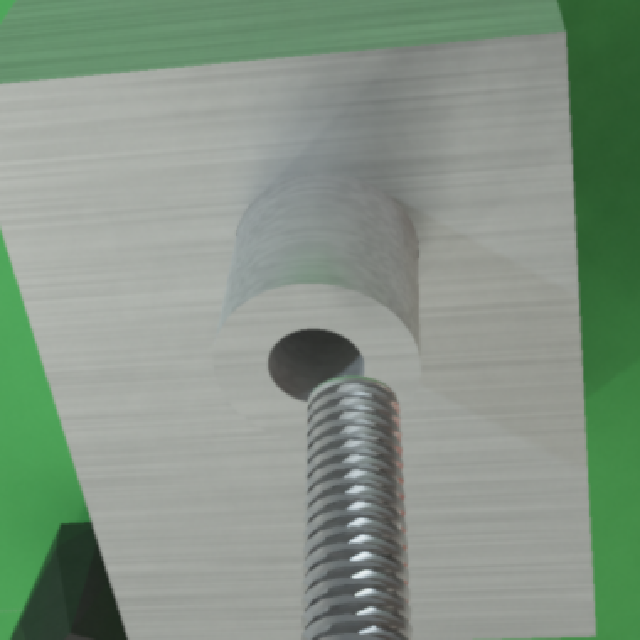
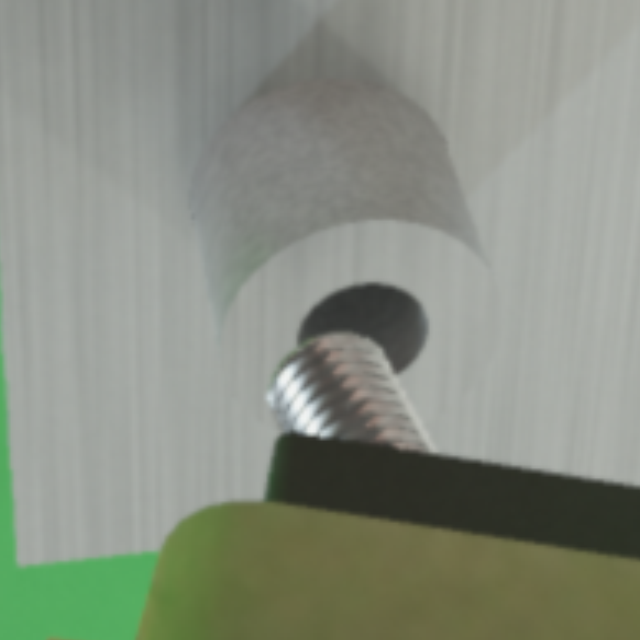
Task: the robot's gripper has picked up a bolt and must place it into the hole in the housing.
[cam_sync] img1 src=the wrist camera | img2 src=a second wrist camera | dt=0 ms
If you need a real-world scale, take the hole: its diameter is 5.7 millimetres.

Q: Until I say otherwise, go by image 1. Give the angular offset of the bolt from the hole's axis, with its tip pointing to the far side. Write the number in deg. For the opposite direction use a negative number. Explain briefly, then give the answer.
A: If it were straight, the bolt would be seen about 44° from end-on
It's seen about 52° from end-on
Its rear end leans 52 - 44 = 8° to the far side, so its tip points to the near side
=> -8
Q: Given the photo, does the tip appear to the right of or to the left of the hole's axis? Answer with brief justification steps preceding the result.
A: Tip at (353, 403), hole at (316, 366)
Gap along the axis ≈ 5.8 mm
Pushed straight in, it lands at (356, 328)
Its miss has a component of 37.8 px right
Scale that way ≈ 17.36 px/mm
Offset = 37.8 / 17.36 = 2.2 mm
=> right
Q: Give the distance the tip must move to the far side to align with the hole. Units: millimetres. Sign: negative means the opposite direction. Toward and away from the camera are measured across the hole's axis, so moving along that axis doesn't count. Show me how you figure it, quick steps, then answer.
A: Image 1: tip at (353, 403), hole at (316, 366)
Image 2: tip at (325, 380), hole at (363, 335)
Let g be the gap along the axis, d the offset away from image 1's camera, and s the offset to the right in image 1
s ≈ 2.2 mm
In image 1 it looks 1.7 mm out along the axis: 0.68 g + 0.73 d - 0.02 s = 1.7
In image 2 it looks -1.9 mm across the axis (right is positive): 0.91 d + 0.42 s = -1.9
Solving: g = 5.9 mm, d = -3.1 mm
=> +3.1
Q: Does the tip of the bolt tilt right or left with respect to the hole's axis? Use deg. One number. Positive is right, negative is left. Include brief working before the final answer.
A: Tip at (353, 403)
10 mm back along its center line: (355, 585)
If it were straight, that would be at (345, 565)
The difference has a component of 12.4 px right
At about 22.03 px/mm, that's 12.4 / 22.03 = 0.6 mm
Its rear end leans asin(0.6 / 10) = 3° that way, so its tip points left
=> -3
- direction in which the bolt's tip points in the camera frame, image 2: [-0.38, -0.48, 0.79]
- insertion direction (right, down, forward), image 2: [-0.24, -0.52, 0.82]
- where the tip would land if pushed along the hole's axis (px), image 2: (303, 290)
